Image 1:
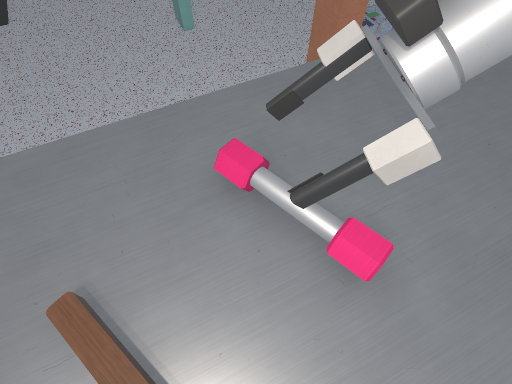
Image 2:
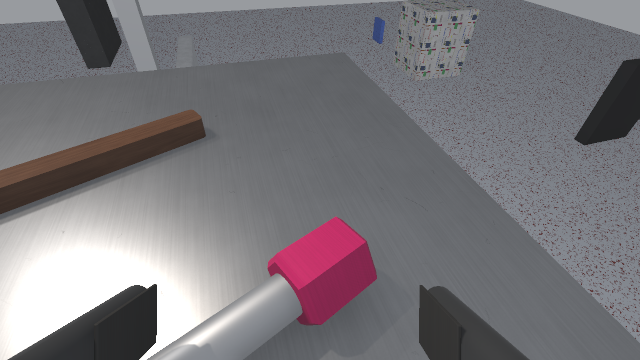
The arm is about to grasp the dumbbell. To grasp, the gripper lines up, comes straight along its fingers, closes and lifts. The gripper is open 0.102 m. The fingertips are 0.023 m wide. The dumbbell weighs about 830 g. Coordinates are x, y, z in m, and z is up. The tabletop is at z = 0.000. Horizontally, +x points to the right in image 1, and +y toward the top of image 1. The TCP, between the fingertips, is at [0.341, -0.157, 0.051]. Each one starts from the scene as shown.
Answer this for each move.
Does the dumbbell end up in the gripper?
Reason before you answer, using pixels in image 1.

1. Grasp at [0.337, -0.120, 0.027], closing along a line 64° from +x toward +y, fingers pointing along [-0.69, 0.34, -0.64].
Open fingertips: [254, 173] and [292, 111]
Their height above the table: 0.027 m
Way in: a finger hits the dumbbell at [273, 179].
Answer: No.

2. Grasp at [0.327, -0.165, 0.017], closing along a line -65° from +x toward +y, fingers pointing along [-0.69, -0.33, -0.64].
Open fingertips: [247, 146] and [290, 217]
Their height above the table: 0.017 m
Way in: a finger hits the dumbbell at [322, 208].
Answer: No.

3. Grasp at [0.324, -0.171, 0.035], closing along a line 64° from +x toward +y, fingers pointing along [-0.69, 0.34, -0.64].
Open fingertips: [240, 213] and [284, 139]
Their height above the table: 0.035 m
Way in: clear.
The fingers overlap it by 0.008 m from their tips.
They meet a corner or a slope.
That's too steep for friction to hold.
Answer: No.

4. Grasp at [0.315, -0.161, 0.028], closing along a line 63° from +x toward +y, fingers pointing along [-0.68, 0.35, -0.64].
Open fingertips: [231, 206] and [276, 136]
Their height above the table: 0.028 m
Way in: clear.
The fingers overlap it by 0.019 m from their tips.
They meet a corner or a slope.
That's too steep for friction to hold.
Answer: No.

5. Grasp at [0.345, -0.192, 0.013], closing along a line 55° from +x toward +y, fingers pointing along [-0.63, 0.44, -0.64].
Open fingertips: [256, 239] and [309, 169]
Their height above the table: 0.013 m
Way in: clear.
The fingers overlap it by 0.042 m from their tips.
Width at the pads: 0.026 m
Once gripped, the pads press on it about 5° from head-on.
Weight: about 830 g
Center of mass: [295, 203]
The pads can hold that.
Answer: Yes.

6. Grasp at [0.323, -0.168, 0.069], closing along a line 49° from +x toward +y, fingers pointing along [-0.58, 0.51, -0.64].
Open fingertips: [225, 182] and [298, 118]
Their height above the table: 0.069 m
Way in: clear.
Between the pads: nothing. They close 0.033 m short of it.
Answer: No.
